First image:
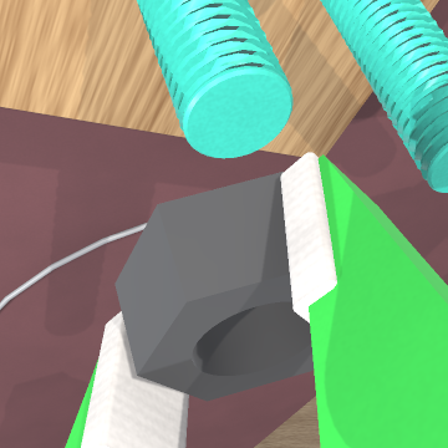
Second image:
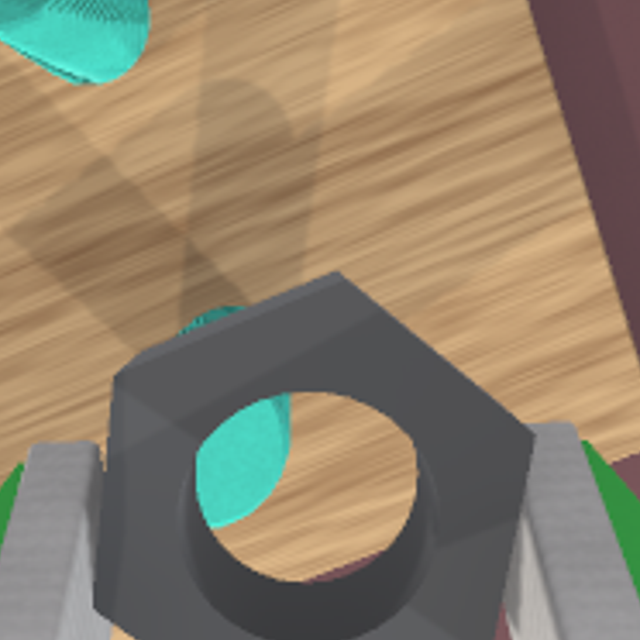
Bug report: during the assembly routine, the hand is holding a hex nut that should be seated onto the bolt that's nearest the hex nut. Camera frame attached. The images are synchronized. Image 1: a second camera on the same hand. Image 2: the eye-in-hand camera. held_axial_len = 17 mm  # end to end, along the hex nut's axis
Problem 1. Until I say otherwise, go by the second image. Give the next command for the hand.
Shift the hex nut 11.4 mm left and 0.8 mm toward the bottom of the picture. Then push it straight on.
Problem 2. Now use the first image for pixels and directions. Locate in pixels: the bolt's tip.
[239, 118]
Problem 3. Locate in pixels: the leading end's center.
[226, 252]
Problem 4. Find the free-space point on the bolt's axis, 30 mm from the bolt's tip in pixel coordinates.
[298, 258]
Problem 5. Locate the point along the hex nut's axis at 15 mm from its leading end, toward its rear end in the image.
[254, 330]
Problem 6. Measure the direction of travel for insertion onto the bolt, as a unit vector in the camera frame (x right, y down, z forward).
[-0.27, -0.81, 0.51]
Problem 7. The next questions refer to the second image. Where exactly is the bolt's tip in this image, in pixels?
[198, 443]
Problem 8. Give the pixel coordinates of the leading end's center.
[306, 476]
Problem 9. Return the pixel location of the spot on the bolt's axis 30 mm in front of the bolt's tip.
[170, 510]
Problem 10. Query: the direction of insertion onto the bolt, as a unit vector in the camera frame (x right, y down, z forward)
[0.00, -0.29, 0.96]
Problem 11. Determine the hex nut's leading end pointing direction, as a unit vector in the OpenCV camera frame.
[0.00, -0.29, 0.96]
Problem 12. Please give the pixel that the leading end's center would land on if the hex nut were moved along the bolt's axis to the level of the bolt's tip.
[304, 437]
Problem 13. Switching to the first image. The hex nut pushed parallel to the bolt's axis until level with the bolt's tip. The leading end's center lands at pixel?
[194, 162]
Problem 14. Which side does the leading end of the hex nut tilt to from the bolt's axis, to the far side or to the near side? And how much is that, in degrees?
0°
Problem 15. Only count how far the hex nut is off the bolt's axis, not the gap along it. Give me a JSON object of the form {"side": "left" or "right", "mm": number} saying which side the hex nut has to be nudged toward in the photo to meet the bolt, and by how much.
{"side": "right", "mm": 9.8}
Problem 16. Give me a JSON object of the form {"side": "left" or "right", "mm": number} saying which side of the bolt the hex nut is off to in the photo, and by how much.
{"side": "left", "mm": 9.8}
